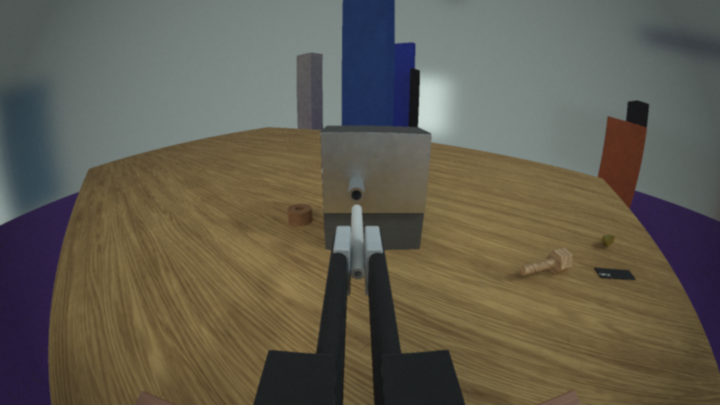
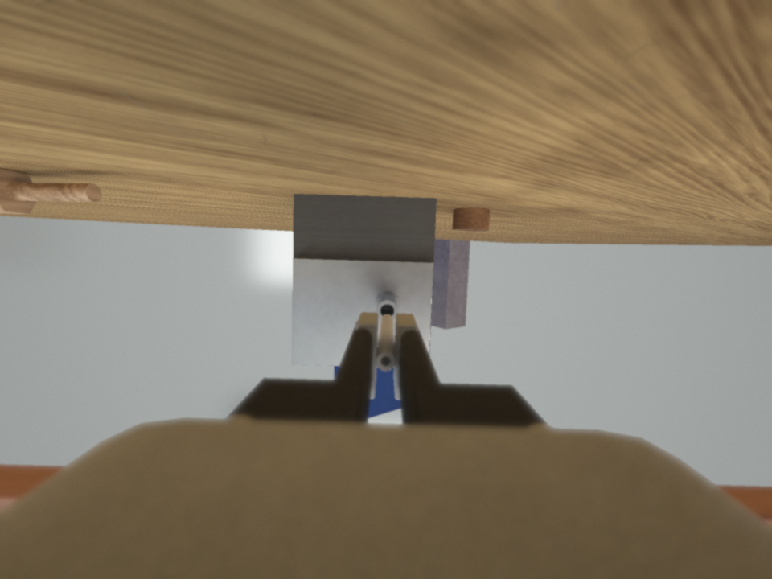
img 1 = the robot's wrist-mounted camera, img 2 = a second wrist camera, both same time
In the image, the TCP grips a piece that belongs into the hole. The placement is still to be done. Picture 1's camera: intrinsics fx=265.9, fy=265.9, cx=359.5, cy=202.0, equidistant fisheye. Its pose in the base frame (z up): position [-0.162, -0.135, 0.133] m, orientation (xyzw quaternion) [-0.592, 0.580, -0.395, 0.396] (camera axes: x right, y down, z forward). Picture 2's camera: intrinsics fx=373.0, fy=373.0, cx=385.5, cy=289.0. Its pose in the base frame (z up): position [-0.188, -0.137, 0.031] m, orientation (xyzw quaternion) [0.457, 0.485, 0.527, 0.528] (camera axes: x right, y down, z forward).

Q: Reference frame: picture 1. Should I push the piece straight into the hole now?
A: Yes. It's lined up and straight, so slide it straight in.
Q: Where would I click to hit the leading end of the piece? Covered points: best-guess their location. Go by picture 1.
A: [356, 209]
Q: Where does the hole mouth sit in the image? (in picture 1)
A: [356, 195]
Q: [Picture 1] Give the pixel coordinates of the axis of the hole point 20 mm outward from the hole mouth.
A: [356, 206]
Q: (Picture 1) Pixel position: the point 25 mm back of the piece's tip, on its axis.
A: [357, 227]
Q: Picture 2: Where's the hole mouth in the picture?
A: [387, 311]
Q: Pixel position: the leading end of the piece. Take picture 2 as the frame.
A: [386, 320]
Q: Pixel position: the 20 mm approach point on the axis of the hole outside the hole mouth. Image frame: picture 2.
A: [387, 317]
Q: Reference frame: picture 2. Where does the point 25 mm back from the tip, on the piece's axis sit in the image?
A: [386, 332]
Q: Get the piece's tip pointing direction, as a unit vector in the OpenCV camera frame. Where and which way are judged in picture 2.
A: [0.01, -0.11, 0.99]
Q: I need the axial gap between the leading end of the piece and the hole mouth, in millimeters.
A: 25.7
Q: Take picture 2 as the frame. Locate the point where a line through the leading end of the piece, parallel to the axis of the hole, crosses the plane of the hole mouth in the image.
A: [387, 311]
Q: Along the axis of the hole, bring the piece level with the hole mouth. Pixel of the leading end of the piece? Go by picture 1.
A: [356, 194]
